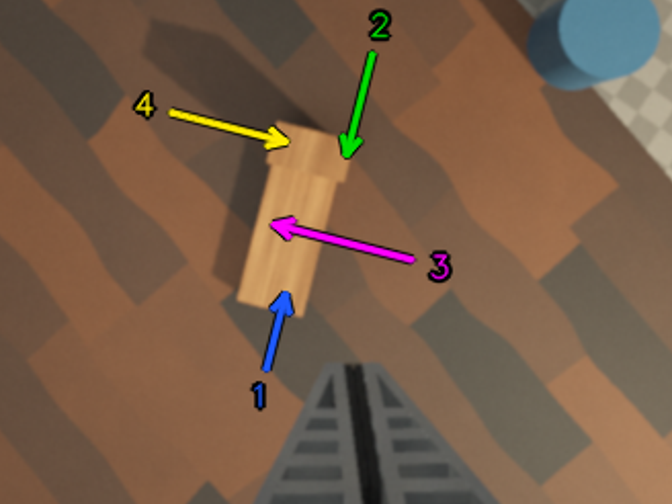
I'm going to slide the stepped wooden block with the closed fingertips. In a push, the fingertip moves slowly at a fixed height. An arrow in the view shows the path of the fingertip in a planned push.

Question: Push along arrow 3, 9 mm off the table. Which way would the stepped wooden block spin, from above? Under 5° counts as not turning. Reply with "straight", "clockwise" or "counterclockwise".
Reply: clockwise
